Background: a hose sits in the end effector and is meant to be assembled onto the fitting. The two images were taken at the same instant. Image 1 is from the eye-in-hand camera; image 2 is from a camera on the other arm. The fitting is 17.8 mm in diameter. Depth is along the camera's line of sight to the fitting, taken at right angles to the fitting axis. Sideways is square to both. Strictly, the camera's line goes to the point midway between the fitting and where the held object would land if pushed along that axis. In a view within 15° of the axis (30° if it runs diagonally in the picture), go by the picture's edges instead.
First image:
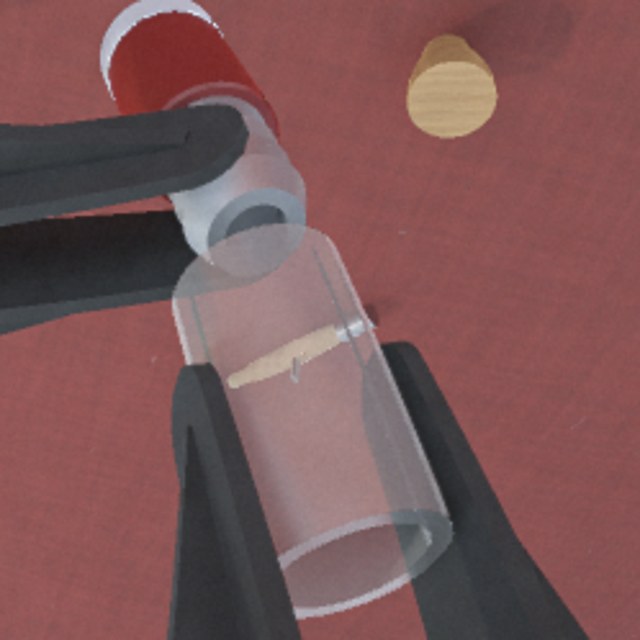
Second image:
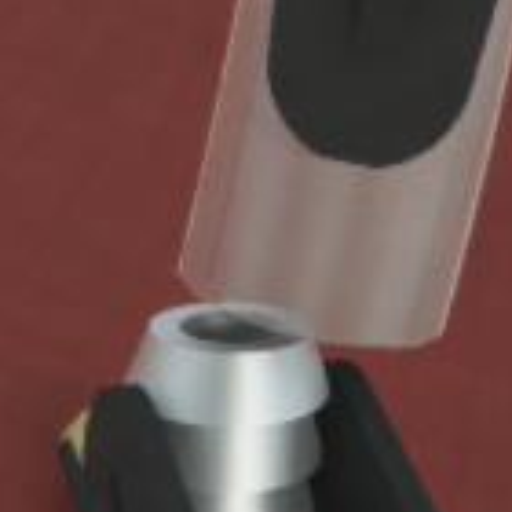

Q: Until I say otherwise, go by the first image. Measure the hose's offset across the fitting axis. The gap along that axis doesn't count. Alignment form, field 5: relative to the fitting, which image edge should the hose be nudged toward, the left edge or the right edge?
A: Right edge

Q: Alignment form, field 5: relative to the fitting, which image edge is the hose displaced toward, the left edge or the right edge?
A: Left edge

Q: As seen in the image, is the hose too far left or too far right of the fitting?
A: Too far left

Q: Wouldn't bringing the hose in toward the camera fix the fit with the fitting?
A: Yes

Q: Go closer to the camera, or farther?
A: Closer.

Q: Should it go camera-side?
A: Yes.

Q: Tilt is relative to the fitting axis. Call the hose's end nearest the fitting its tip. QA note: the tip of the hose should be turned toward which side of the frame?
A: Left

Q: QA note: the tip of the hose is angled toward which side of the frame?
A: Right

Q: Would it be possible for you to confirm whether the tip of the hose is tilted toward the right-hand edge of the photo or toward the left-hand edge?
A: It is tilted toward the right-hand edge.

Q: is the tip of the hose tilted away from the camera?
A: no

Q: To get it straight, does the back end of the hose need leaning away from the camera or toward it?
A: Toward the camera

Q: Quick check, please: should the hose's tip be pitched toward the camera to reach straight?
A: No
